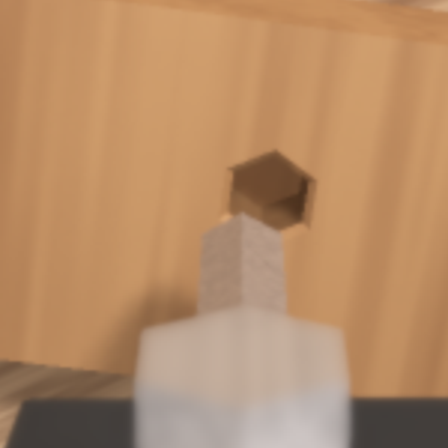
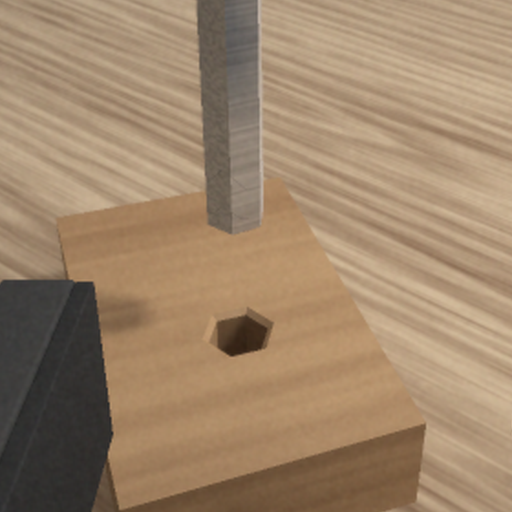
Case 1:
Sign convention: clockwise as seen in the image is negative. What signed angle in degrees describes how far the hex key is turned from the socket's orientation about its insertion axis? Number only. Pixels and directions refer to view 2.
7.9
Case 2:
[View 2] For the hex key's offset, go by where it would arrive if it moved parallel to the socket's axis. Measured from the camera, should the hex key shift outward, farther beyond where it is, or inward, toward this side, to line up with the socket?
Inward
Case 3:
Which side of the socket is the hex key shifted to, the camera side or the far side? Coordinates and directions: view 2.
The far side, 2.9 mm.
